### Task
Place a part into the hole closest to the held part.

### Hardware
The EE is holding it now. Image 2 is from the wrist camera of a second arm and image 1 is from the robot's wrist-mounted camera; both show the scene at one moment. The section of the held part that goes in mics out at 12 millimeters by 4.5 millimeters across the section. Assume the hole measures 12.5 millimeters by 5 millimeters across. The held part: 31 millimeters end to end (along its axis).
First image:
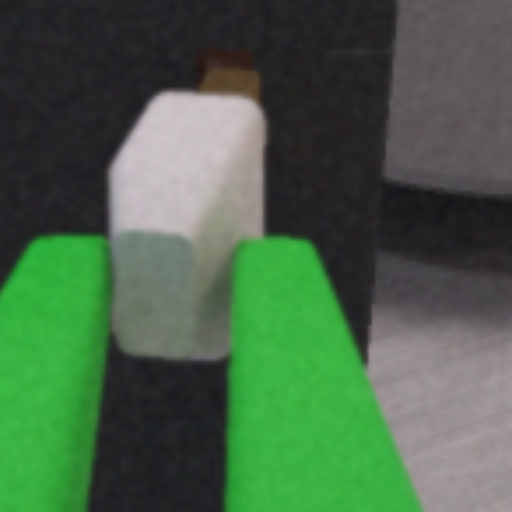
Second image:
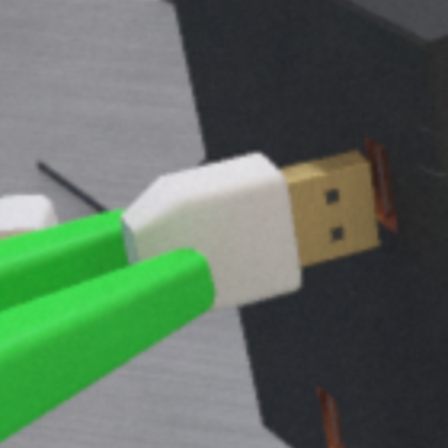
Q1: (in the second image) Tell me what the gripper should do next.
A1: Swing the part's back end 8 degrees down in the image and 7 degrees toward the camera, pivoting on its tip. Twist it 3 degrees clockwise, as seen from its back end. Move the part 1.0 mm up in the image and 0.7 mm away from the camera. Then guide it straight in.
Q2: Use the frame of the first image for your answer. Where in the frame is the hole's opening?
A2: (222, 113)
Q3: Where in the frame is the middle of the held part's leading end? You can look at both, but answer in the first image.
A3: (234, 132)
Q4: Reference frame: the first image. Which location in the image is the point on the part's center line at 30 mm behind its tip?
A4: (158, 286)
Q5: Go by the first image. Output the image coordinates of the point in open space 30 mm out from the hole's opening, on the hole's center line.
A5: (215, 284)
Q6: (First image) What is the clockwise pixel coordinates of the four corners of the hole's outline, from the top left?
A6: (197, 47), (254, 50), (247, 178), (191, 175)
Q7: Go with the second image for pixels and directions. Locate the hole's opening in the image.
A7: (381, 185)
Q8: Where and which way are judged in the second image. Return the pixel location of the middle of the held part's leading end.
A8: (368, 198)
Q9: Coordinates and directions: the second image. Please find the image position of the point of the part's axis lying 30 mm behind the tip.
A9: (144, 256)
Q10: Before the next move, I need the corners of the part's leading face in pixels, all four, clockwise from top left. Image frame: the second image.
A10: (356, 149), (370, 161), (381, 246), (367, 233)
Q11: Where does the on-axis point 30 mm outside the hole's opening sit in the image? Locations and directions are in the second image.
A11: (178, 268)
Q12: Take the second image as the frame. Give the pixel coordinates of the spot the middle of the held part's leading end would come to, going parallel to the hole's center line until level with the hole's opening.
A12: (386, 191)
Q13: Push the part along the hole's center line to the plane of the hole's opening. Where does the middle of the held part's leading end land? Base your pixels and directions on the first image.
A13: (234, 119)
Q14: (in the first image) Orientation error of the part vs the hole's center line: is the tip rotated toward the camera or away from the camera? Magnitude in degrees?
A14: Away, 3 degrees
